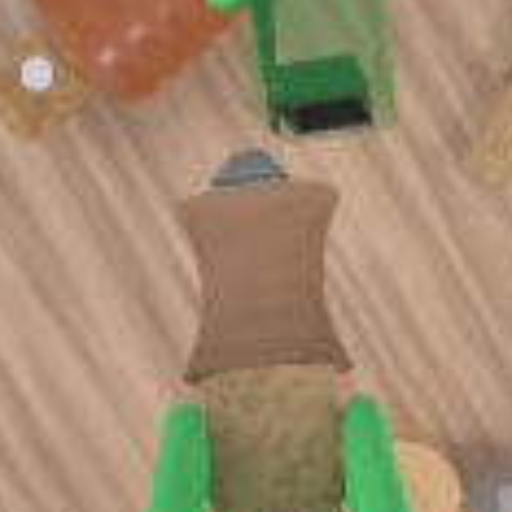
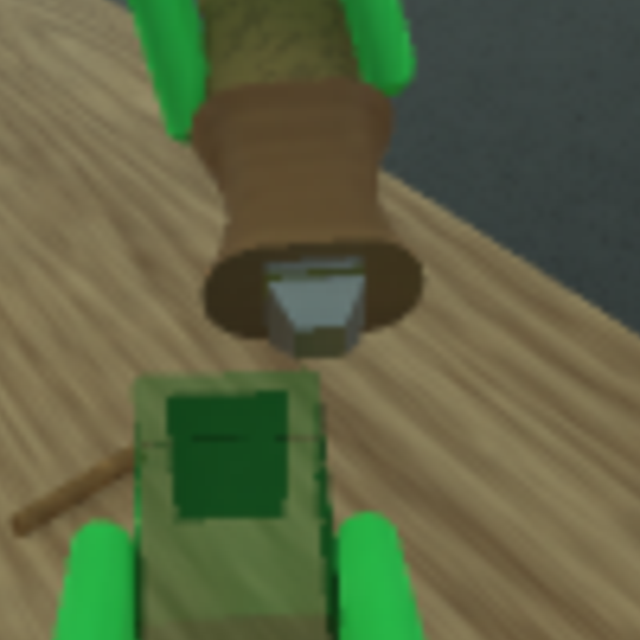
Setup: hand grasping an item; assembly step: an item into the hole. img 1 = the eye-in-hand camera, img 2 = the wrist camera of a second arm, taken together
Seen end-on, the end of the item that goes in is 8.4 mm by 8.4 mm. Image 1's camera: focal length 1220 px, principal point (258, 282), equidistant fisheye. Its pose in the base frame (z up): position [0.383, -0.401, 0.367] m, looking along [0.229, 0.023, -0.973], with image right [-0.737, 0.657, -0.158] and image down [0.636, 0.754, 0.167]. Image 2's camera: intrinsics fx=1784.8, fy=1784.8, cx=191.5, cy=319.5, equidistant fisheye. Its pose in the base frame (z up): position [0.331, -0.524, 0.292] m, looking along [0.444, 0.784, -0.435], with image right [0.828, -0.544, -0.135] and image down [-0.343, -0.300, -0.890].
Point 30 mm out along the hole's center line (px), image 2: (214, 189)

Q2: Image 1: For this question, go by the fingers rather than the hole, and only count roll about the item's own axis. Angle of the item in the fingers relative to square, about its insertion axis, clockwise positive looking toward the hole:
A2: -15°

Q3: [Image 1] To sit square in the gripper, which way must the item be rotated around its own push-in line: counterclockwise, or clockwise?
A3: It must be rotated clockwise, by 15 degrees.
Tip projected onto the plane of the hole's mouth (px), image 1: (251, 114)

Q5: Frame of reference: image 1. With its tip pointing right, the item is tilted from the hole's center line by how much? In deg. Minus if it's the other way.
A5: -1
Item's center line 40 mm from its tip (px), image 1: (276, 487)

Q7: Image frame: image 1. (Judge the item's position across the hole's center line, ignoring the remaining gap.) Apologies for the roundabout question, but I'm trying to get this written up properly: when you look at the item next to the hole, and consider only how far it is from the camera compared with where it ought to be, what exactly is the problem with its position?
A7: It's too close to the camera
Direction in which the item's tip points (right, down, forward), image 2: [0.05, 0.76, -0.64]
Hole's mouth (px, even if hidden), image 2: (227, 430)

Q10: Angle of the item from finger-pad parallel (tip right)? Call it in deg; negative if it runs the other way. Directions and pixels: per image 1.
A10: -1
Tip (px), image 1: (253, 157)
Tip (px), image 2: (320, 343)

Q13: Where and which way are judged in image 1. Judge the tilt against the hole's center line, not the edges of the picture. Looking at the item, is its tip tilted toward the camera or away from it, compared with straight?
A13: away

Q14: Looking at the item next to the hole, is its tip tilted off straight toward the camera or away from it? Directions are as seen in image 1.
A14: Its tip is tilted off away from the camera.
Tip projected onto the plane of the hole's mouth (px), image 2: (325, 393)
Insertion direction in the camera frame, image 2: [0.03, 0.74, -0.67]
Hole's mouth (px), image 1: (326, 116)

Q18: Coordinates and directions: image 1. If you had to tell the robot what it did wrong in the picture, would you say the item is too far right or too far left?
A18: I'd say it's too far left.

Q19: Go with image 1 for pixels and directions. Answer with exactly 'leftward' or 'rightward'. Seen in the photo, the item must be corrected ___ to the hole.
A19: rightward

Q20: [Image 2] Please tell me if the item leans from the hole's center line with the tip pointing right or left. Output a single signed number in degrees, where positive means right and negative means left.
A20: 1
